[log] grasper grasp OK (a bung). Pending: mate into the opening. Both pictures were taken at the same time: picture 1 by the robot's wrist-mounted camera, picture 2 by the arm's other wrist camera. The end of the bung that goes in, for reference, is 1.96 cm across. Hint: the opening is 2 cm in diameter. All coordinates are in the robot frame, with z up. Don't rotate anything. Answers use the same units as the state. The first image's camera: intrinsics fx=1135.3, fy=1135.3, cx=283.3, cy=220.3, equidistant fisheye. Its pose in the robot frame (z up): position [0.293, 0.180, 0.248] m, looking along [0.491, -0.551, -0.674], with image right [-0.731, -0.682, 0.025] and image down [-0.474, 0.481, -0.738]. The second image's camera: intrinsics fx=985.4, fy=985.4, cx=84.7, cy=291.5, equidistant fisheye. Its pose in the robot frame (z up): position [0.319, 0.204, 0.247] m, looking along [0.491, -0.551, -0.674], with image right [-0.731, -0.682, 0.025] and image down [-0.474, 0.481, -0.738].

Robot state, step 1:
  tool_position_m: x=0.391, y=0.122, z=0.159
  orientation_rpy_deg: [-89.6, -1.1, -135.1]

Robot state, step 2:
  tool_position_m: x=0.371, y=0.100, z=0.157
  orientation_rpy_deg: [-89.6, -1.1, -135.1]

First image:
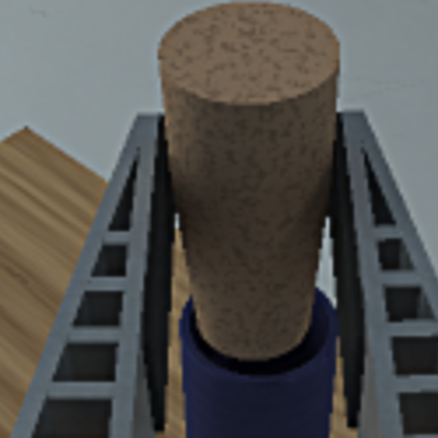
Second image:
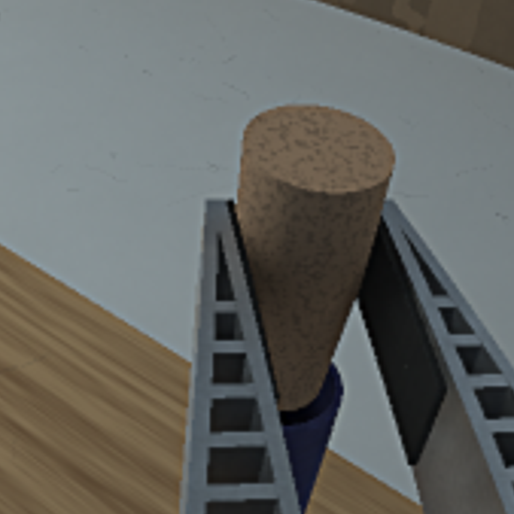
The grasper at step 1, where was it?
x=0.391, y=0.122, z=0.159
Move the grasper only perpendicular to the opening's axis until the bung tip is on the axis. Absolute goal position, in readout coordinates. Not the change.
x=0.371, y=0.099, z=0.157
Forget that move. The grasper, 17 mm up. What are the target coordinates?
x=0.371, y=0.100, z=0.174
